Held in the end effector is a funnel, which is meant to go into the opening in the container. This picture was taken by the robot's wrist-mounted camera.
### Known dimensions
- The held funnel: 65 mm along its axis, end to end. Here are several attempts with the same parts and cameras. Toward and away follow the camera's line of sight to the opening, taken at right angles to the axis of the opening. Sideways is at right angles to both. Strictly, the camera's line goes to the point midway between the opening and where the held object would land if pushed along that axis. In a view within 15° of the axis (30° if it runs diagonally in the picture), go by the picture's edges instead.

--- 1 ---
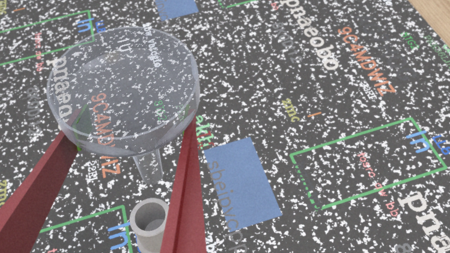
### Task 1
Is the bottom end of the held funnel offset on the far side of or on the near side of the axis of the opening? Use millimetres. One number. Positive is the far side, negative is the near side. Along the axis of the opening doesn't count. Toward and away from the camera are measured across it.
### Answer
+12.5

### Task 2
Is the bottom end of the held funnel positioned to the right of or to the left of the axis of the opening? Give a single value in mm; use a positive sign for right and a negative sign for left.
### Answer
+8.4
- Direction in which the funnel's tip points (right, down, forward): [0.00, 0.59, 0.81]

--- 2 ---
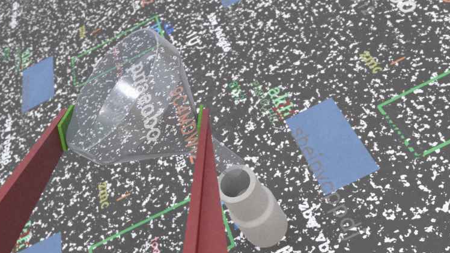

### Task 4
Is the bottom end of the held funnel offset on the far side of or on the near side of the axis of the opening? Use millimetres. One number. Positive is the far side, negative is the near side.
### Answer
+2.0

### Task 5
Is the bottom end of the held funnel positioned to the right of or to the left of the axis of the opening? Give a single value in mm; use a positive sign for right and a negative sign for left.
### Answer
+3.8
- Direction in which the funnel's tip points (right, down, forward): [0.66, 0.48, 0.58]

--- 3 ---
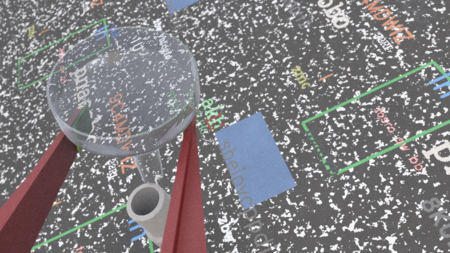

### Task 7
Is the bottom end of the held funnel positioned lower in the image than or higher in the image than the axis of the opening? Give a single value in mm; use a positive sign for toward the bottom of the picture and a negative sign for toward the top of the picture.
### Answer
-10.1
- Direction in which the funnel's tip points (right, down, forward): [0.00, 0.59, 0.81]
